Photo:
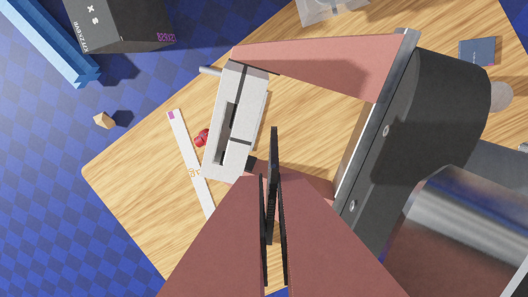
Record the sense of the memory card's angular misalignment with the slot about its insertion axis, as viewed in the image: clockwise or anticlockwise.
anticlockwise
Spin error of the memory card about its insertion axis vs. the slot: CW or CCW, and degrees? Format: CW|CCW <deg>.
CCW 12
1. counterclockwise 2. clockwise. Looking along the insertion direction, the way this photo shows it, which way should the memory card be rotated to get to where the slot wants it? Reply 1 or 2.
2
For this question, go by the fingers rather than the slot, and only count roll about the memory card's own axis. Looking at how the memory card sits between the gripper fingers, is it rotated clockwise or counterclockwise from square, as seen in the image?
Clockwise
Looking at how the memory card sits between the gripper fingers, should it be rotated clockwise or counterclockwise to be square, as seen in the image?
Counterclockwise
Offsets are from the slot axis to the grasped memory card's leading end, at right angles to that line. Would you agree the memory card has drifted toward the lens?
No
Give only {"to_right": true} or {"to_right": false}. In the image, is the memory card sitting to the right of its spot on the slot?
{"to_right": true}
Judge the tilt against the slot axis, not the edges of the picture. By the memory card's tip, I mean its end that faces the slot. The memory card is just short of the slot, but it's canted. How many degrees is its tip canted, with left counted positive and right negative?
-2°
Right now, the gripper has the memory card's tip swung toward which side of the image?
Right
